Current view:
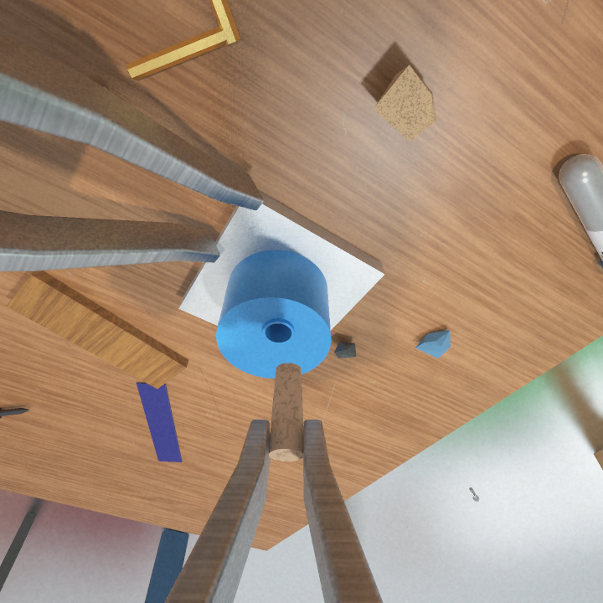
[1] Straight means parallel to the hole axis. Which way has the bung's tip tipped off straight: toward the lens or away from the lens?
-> Toward the lens, by 9.3°.

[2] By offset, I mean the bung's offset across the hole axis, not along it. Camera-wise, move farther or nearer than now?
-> Farther

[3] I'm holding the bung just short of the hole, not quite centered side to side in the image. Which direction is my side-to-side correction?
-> Leftward.
